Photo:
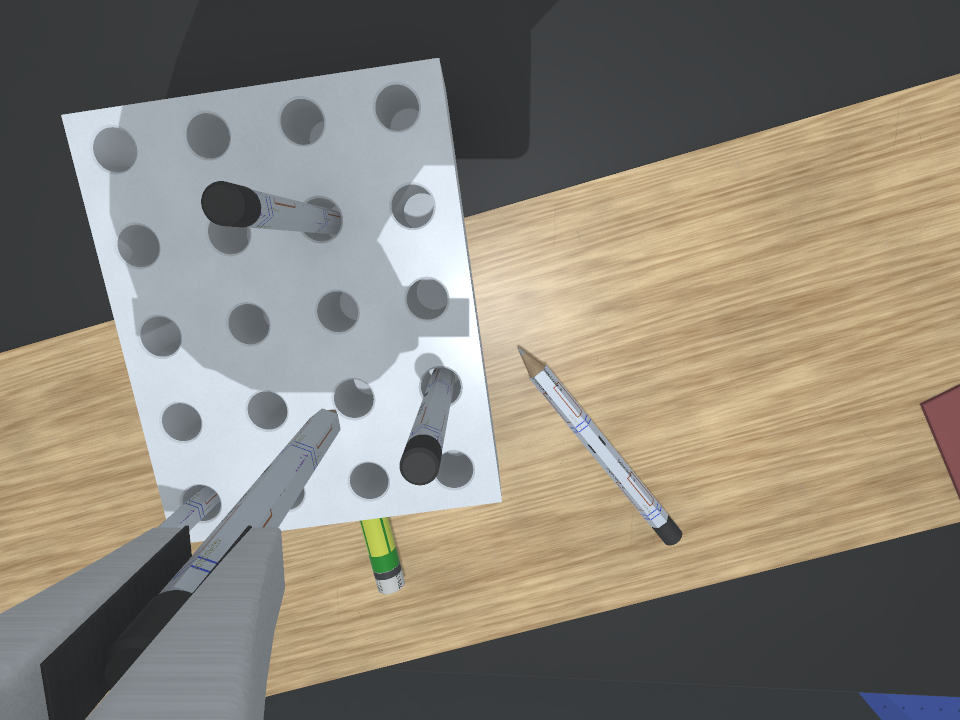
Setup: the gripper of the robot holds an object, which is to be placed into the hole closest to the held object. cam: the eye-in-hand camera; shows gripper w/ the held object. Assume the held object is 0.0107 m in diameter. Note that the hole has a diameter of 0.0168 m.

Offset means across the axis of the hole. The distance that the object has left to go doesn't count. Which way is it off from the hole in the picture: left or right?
Right
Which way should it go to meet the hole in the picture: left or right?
Left
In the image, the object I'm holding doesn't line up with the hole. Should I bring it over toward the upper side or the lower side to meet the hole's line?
lower
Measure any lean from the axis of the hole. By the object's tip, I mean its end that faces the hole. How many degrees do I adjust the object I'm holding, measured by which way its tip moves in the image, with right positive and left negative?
2.0°
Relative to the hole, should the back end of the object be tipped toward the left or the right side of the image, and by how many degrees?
Toward the left side, 2.0 degrees
